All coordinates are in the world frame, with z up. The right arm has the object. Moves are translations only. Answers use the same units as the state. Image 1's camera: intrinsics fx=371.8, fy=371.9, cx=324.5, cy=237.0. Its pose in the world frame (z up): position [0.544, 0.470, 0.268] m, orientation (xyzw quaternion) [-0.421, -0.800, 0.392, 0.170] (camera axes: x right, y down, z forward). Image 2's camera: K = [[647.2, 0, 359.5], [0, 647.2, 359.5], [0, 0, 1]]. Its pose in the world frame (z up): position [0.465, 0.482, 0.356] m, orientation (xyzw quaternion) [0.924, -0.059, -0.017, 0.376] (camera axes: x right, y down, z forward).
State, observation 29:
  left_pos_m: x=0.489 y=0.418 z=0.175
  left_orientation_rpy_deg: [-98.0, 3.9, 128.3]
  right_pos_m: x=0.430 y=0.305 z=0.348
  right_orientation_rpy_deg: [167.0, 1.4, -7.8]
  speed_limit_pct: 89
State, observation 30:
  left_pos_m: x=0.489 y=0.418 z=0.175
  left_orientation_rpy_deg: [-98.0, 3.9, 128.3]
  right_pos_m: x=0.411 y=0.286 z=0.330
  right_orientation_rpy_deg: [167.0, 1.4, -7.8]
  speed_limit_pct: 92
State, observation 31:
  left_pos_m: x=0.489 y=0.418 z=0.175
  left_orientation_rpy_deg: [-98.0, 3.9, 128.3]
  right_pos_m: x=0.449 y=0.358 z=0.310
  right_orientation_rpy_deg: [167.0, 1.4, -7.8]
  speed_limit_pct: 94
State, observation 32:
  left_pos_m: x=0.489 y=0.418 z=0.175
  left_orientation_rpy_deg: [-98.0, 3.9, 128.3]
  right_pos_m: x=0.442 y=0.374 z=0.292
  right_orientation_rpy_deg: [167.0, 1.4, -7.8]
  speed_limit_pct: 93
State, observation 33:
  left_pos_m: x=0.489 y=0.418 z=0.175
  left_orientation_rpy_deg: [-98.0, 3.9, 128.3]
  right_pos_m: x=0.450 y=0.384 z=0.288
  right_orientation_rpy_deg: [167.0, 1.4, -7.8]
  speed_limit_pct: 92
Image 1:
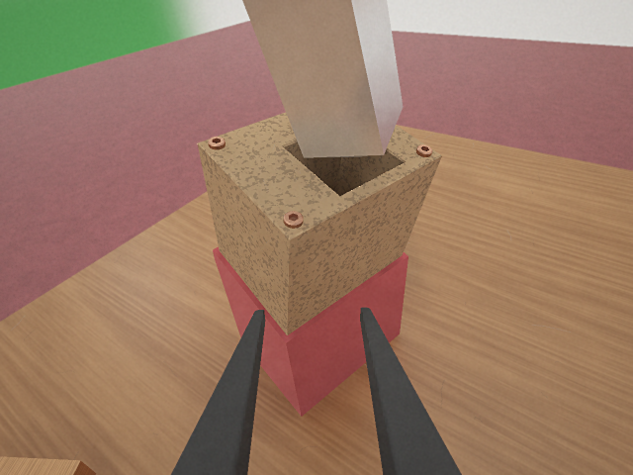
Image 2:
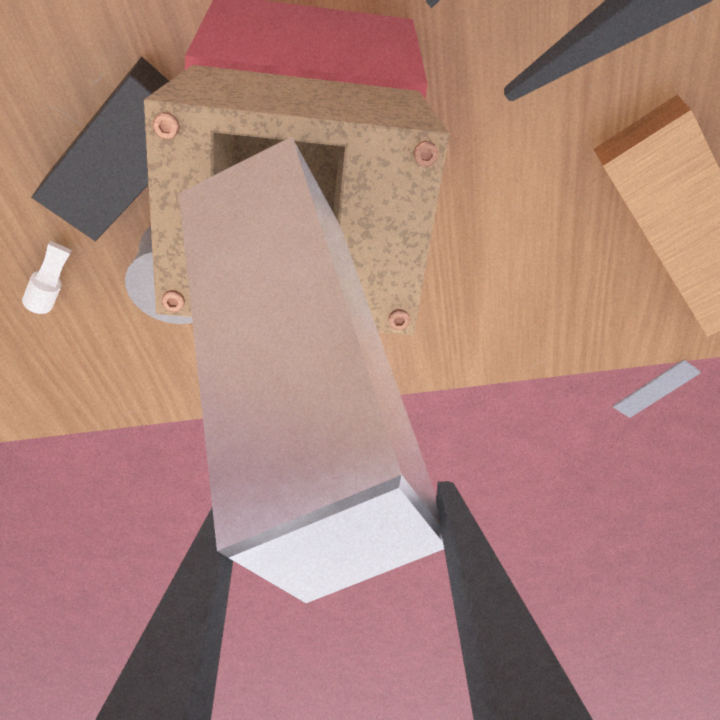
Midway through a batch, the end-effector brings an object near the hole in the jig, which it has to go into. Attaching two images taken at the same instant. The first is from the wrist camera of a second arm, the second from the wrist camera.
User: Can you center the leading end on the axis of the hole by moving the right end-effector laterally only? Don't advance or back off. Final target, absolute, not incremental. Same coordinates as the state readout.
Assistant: x=0.452 y=0.382 z=0.288

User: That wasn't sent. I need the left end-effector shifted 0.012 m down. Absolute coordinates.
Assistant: x=0.489 y=0.418 z=0.163
